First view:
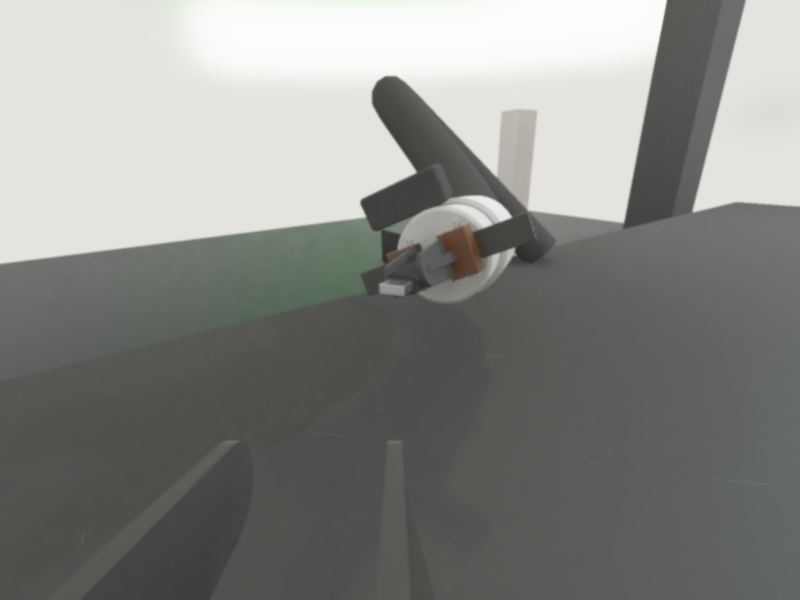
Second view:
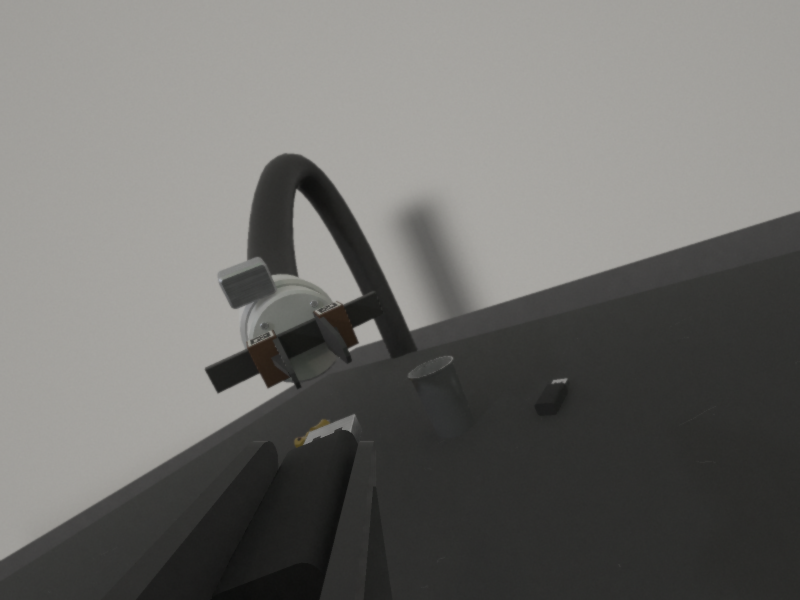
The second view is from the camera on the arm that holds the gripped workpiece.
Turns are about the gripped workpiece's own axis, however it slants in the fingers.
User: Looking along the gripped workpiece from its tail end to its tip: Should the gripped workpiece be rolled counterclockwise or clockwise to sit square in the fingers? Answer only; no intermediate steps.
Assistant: Clockwise
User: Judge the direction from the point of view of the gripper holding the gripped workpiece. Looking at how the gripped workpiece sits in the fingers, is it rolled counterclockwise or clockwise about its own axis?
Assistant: Counterclockwise
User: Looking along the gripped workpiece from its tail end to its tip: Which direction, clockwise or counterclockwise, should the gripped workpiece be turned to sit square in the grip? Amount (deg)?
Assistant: Clockwise, 23°
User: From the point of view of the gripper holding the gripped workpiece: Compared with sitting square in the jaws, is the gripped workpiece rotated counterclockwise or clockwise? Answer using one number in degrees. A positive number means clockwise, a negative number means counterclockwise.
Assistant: -23
